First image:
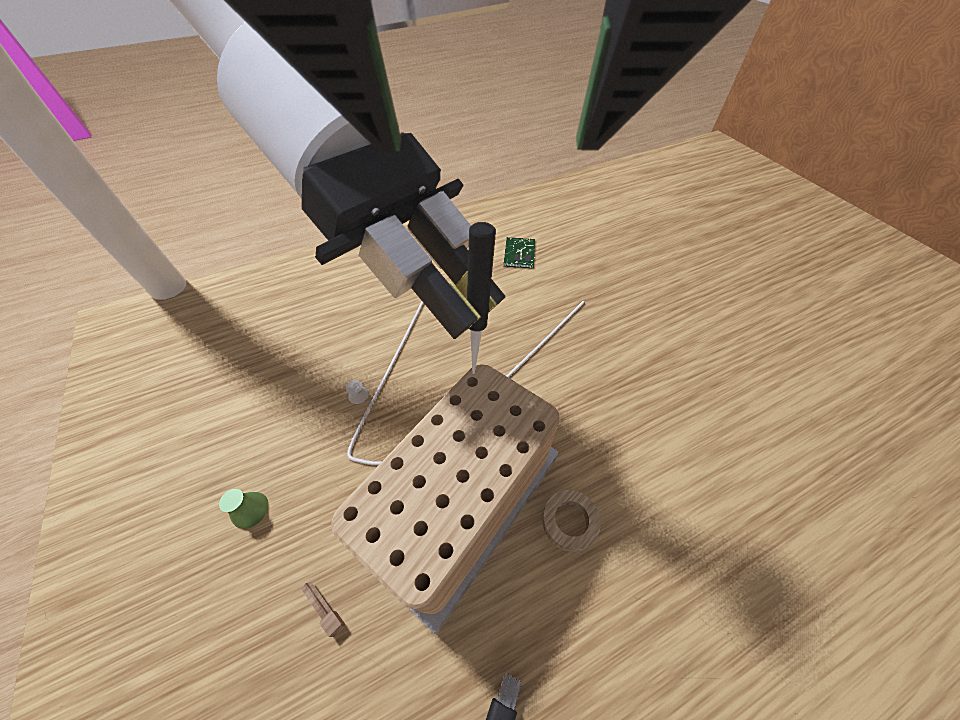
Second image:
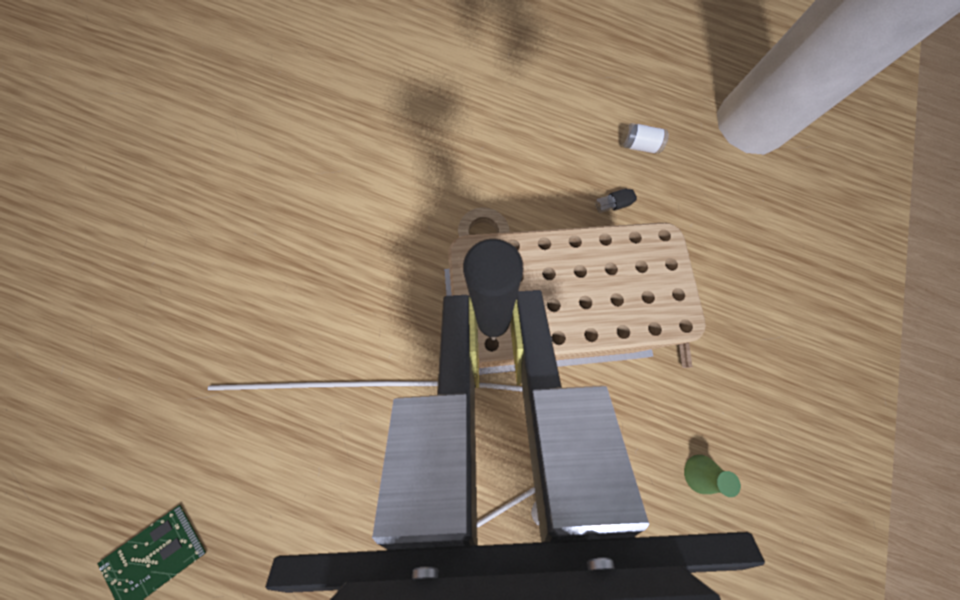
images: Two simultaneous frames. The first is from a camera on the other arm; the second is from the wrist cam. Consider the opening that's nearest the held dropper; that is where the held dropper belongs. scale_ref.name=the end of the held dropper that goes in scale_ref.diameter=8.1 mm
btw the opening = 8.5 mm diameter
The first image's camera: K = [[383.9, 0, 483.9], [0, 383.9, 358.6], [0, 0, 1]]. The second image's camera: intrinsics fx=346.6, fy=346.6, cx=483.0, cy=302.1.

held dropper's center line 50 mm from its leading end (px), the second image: [493, 320]
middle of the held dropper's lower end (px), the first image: [473, 373]
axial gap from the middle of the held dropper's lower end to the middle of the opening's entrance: 13 mm
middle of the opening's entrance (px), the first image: [472, 381]
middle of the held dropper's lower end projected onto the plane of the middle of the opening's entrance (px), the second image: [491, 341]
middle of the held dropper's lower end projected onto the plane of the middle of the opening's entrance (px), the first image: [473, 383]
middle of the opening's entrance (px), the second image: [491, 344]
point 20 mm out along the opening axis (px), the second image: [495, 339]
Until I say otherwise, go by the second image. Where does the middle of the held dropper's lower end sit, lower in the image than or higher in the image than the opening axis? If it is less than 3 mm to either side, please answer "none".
none
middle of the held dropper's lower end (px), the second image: [493, 338]
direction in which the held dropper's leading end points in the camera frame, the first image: [-0.06, 0.63, 0.77]
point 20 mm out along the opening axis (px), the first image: [471, 366]
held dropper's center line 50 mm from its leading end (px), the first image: [476, 322]
